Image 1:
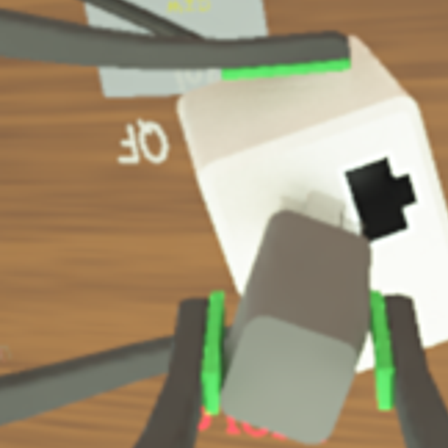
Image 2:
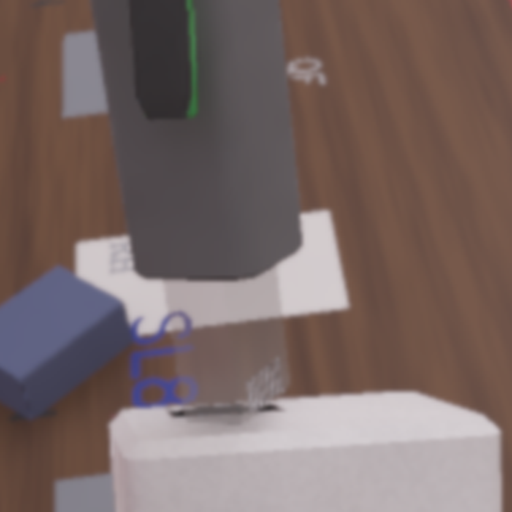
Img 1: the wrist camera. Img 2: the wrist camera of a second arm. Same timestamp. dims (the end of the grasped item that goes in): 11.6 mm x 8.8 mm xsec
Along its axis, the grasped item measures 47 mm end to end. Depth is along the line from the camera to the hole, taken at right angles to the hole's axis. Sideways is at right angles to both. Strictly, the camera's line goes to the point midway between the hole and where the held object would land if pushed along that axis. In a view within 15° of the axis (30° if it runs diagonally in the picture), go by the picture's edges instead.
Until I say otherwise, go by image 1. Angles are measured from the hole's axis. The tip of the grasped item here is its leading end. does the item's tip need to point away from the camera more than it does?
no

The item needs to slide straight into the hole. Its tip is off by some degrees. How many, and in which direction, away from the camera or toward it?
8 degrees, away from the camera.

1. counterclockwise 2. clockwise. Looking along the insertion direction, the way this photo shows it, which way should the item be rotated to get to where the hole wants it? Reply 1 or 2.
2

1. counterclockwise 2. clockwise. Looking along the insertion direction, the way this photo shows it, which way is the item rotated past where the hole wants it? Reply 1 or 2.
1

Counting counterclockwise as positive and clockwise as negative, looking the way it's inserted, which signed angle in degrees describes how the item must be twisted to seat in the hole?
-54°

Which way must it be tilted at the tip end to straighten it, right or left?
left

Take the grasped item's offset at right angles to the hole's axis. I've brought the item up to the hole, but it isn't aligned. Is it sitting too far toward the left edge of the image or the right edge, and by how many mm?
The left edge, 9.4 mm
